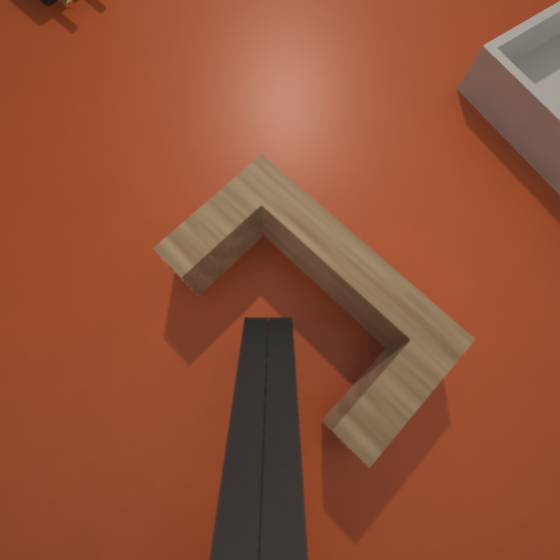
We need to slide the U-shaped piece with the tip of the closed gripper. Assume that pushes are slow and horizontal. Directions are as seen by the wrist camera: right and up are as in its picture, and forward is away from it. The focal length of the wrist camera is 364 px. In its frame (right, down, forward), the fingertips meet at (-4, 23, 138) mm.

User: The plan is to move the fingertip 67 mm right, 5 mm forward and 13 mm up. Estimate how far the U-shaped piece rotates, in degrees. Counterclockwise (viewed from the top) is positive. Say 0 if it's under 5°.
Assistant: 41
